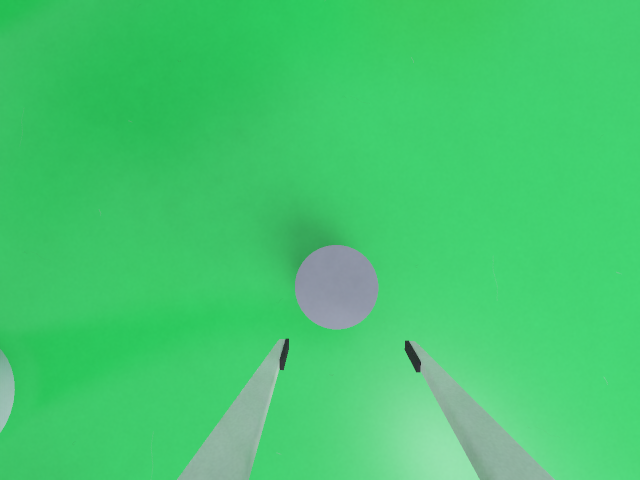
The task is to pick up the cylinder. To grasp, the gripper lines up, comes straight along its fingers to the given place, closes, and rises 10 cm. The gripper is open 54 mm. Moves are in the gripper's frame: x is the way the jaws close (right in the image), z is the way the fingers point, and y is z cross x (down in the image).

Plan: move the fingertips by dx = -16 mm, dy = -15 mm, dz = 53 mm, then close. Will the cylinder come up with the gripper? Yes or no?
No
